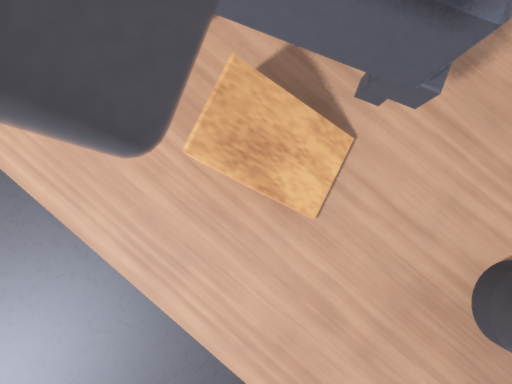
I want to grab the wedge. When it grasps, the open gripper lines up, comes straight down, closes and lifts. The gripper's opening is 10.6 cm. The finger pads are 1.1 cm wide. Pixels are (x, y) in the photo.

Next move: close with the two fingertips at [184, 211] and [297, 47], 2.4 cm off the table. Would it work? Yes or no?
Yes
